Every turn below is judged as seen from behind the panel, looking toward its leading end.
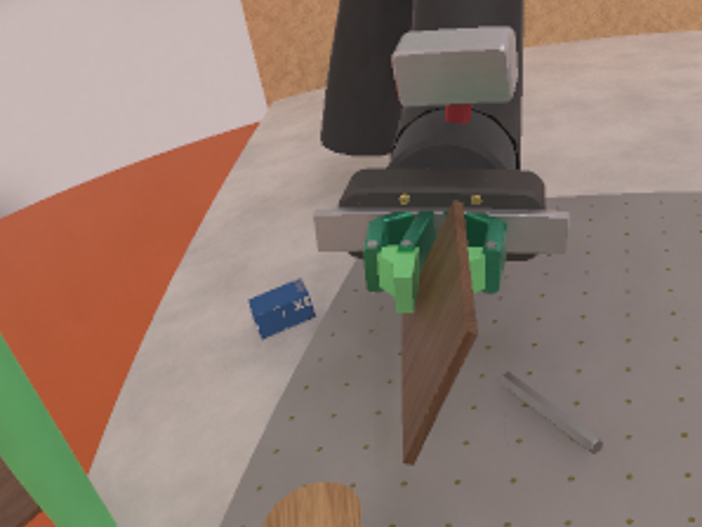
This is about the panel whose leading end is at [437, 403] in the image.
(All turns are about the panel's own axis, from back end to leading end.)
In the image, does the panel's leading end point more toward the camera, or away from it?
toward
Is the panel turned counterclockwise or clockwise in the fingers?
counterclockwise
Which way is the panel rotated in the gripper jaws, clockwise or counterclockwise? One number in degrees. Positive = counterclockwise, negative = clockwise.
+22.9
